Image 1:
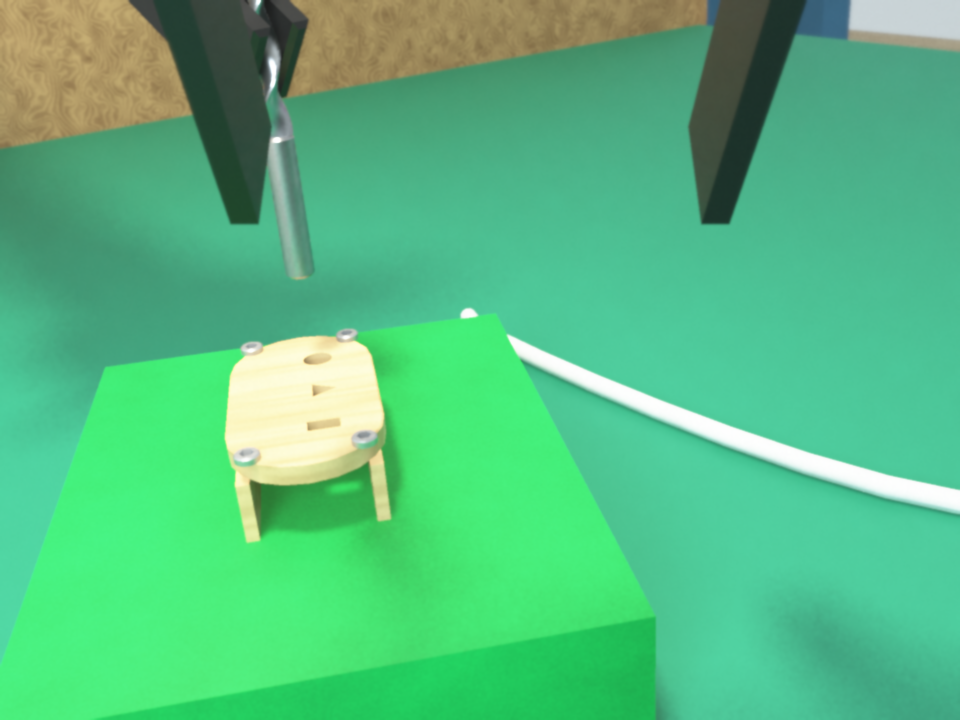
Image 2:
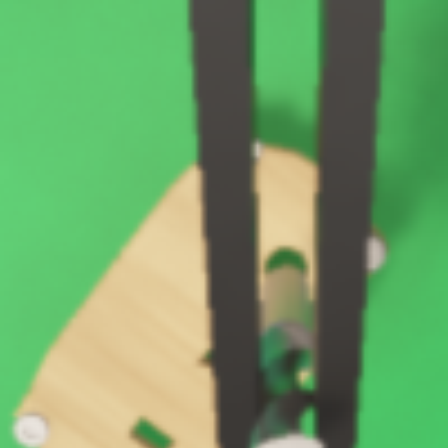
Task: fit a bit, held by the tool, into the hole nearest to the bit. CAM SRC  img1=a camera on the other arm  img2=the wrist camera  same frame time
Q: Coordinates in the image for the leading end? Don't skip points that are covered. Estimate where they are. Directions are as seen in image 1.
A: (300, 274)

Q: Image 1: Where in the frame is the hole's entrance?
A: (317, 358)

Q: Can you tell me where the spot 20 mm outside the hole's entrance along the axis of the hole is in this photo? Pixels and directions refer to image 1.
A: (306, 288)

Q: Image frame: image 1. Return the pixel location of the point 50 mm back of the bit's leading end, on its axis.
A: (268, 77)

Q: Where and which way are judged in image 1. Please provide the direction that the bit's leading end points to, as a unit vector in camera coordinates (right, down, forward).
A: [0.08, 0.90, 0.43]

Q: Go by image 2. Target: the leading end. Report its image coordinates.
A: (286, 291)

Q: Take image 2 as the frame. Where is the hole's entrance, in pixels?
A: (286, 269)

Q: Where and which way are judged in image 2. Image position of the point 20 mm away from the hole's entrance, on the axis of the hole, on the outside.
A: (287, 295)

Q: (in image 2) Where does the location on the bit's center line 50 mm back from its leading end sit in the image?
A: (286, 377)

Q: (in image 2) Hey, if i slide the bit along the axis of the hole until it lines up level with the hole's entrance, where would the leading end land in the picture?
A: (285, 260)

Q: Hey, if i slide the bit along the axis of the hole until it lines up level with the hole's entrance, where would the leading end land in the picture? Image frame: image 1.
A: (313, 357)

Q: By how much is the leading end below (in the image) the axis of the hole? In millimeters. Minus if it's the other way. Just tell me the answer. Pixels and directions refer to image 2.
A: -1.5

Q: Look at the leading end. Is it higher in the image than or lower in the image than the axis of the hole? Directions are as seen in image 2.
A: Higher

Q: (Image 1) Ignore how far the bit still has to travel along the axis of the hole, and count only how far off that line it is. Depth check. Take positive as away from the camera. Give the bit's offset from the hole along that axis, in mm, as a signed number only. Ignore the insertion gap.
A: +1.1

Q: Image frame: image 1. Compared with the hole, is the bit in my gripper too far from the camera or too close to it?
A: It's too far from the camera.
